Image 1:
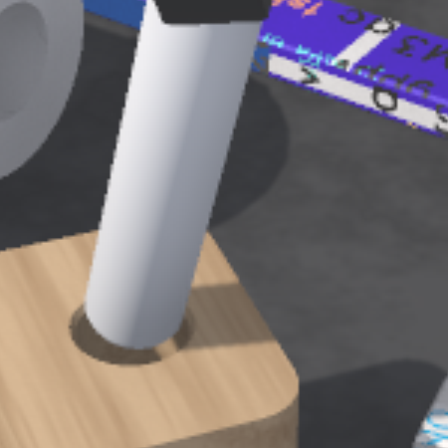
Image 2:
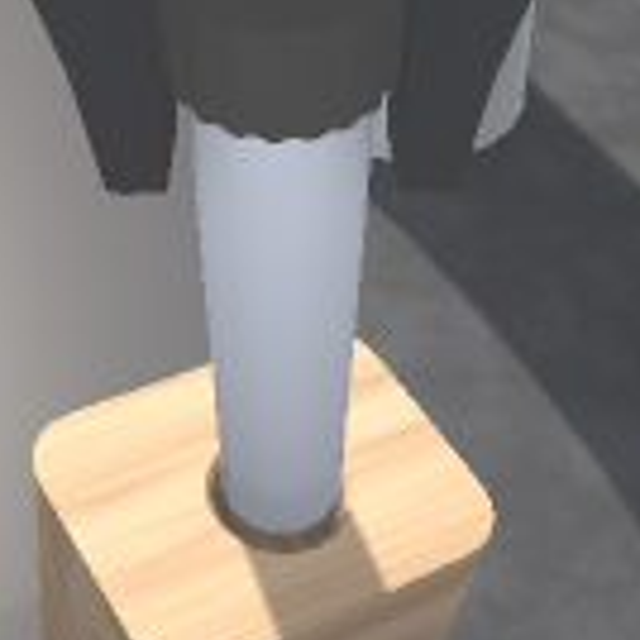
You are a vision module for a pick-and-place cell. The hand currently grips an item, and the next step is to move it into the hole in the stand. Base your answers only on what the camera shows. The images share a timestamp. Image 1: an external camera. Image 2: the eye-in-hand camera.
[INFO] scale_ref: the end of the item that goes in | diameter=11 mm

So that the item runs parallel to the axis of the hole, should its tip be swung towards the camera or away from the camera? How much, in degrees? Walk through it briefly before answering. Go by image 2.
If it were straight, the item would be seen about 38° from end-on
It's seen about 25° from end-on
Its rear end leans 38 - 25 = 13° towards the camera, so its tip points away from the camera
Answer: towards, 13°

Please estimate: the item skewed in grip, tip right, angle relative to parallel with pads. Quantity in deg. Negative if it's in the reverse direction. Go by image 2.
0

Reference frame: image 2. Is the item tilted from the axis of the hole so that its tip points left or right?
right

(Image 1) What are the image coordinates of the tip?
(132,314)

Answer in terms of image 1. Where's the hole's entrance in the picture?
(132,325)

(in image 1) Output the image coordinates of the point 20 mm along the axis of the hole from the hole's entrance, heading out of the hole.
(125,176)

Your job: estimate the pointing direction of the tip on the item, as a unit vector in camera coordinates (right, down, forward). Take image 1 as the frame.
[-0.22, 0.61, 0.76]

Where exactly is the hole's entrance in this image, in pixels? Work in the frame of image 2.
(278,492)

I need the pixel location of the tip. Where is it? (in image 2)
(281,483)

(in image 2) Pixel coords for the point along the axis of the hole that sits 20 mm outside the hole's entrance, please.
(308,346)

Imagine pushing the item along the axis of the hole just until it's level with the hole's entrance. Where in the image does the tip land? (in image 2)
(279,492)

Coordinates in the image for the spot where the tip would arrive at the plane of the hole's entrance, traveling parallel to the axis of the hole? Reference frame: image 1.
(132,324)
